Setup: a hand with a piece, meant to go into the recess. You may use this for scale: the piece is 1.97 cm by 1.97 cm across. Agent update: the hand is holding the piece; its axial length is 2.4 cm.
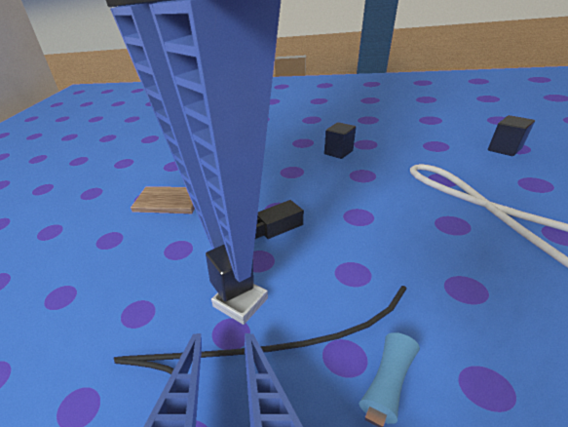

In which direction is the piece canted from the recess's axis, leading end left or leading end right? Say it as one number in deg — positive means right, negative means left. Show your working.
Leading end at (231, 284)
20 mm back along its center line: (229, 260)
If it were straight, that would be at (227, 259)
The difference has a component of 1.5 px right
At about 1.84 px/mm, that's 1.5 / 1.84 = 0.8 mm
Its upper end leans asin(0.8 / 20) = 2° that way, so its leading end points left
Answer: -2

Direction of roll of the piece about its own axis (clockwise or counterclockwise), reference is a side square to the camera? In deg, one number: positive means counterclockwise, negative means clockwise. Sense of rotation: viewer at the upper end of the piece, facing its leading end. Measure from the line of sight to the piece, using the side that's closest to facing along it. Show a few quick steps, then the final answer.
Across its leading end, its midline runs from (217, 291) to (244, 278)
Square to the camera, that would run from (216, 286) to (247, 283)
So it's rolled about 26° counterclockwise
Answer: 26

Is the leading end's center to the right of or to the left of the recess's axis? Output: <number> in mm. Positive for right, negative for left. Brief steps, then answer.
Leading end at (231, 284), recess at (239, 294)
Gap along the axis ≈ 2.5 mm
Pushed straight in, it lands at (232, 287)
Its miss has a component of 6.2 px left
Scale that way ≈ 1.72 px/mm
Offset = 6.2 / 1.72 = 3.6 mm
Answer: -3.6

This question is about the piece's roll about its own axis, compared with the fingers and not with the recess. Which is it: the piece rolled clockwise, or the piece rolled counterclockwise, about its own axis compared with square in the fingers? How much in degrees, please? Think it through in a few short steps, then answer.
Across its leading end, its midline runs from (217, 291) to (244, 278)
Square in the fingers, that would run from (217, 291) to (244, 278)
So it's rolled about 0°
Answer: 0 degrees

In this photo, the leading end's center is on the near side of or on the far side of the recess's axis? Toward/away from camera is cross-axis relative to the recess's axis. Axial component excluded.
Far side

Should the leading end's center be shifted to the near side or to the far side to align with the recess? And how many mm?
Near side, 5.9 mm

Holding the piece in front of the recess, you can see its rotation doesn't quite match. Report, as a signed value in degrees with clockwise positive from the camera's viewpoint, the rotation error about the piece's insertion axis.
+21 degrees

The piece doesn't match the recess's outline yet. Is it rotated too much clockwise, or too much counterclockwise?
It's rotated too much clockwise.
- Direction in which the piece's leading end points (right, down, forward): [0.08, 0.72, 0.69]
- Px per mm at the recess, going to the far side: 1.3
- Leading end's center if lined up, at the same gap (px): (238, 291)
